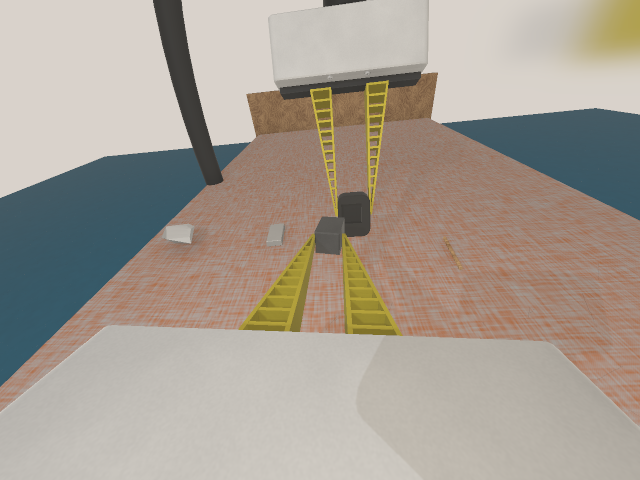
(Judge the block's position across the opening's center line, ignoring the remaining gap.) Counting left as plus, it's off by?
18.4 mm
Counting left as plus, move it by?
-18.4 mm
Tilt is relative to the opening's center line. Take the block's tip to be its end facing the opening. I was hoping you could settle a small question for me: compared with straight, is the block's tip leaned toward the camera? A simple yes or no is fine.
Yes
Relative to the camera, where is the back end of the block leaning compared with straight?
Away from the camera
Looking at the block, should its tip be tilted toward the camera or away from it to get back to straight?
away
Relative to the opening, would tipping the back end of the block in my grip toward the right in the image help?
Yes
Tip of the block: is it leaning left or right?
Right.
